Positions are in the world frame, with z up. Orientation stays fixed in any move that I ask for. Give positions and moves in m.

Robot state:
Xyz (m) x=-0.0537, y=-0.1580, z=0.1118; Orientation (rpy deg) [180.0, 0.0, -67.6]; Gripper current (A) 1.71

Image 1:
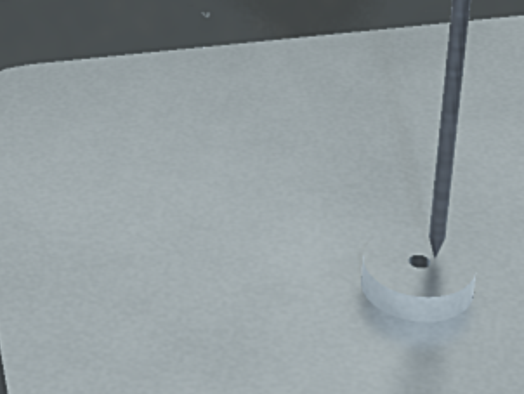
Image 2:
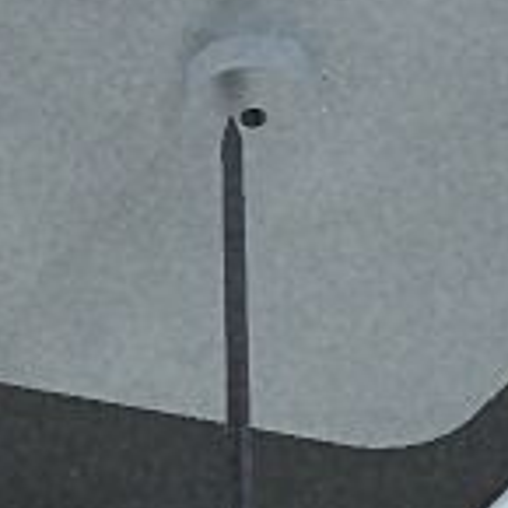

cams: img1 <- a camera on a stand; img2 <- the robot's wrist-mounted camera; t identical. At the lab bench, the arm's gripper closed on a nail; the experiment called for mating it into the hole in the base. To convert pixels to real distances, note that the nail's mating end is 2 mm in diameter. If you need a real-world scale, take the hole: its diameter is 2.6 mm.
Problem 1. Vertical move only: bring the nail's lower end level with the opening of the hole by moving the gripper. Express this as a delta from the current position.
x=0.0000, y=0.0000, z=-0.0001
